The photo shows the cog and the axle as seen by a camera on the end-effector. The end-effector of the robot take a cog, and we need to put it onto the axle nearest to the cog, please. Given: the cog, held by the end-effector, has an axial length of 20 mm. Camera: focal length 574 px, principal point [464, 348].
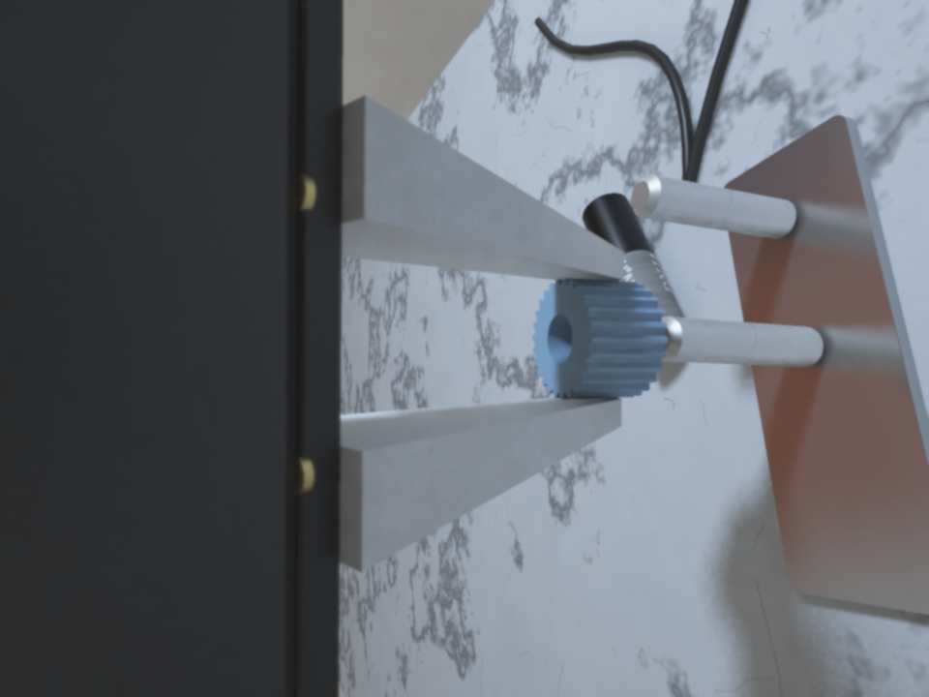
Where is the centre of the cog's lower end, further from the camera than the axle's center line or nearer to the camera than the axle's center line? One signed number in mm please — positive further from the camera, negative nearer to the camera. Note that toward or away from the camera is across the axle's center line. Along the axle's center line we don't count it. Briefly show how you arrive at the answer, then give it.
Leading end at [629, 339], axle at [659, 338]
Gap along the axis ≈ 10.1 mm
Pushed straight on, it lands at [661, 341]
Its miss has a component of 2.1 px nearer to the camera
Scale that way ≈ 2.7 px/mm
Offset = 2.1 / 2.7 = 0.8 mm
So: -0.8
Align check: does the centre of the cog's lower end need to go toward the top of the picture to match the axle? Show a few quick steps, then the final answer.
Leading end at [629, 339], axle at [659, 338]
Gap along the axis ≈ 10.1 mm
Pushed straight on, it lands at [661, 341]
Its miss has a component of 2.6 px toward the bottom of the picture
Scale that way ≈ 3.91 px/mm
Offset = 2.6 / 3.91 = 0.7 mm
So: yes
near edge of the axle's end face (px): [670, 339]
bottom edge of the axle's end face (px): [658, 353]
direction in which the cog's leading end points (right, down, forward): [0.94, 0.00, 0.34]
